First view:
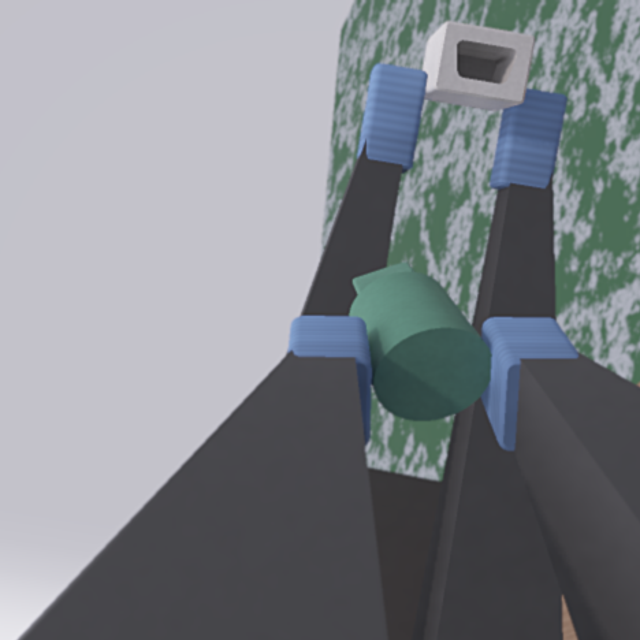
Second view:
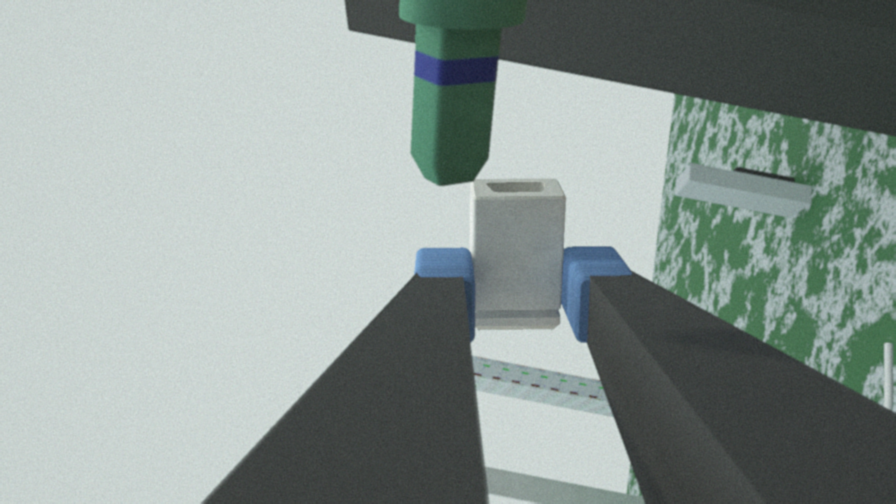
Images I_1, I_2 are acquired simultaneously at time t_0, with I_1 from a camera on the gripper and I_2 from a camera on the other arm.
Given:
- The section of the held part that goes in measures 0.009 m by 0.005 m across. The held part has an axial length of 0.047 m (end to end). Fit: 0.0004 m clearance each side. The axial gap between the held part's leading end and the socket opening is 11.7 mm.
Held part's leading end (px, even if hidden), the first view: [382, 280]
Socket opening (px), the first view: [484, 62]
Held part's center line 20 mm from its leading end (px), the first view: [400, 313]
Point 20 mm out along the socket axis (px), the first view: [508, 48]
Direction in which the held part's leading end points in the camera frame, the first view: [-0.06, -0.29, 0.96]
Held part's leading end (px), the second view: [451, 179]
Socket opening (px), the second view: [516, 187]
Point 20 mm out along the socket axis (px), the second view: [520, 62]
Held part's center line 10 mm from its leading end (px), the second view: [457, 96]
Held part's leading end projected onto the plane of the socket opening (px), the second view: [451, 271]
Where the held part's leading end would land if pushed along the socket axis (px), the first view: [376, 273]
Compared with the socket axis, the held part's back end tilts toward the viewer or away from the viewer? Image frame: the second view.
Toward
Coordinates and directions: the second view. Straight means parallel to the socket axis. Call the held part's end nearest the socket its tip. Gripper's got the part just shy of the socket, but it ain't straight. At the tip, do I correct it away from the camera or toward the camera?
Toward
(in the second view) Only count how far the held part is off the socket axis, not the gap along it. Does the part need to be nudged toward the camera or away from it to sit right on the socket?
Away from it
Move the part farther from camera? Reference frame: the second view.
Yes
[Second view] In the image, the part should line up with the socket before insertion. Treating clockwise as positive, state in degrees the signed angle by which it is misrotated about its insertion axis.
-28°
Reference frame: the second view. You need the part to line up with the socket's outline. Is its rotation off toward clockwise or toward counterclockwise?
It's off toward counterclockwise.
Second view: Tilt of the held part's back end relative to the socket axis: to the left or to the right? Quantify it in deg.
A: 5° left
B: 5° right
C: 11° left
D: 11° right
B
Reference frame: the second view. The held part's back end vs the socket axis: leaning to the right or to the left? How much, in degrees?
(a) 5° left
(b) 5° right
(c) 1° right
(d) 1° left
b
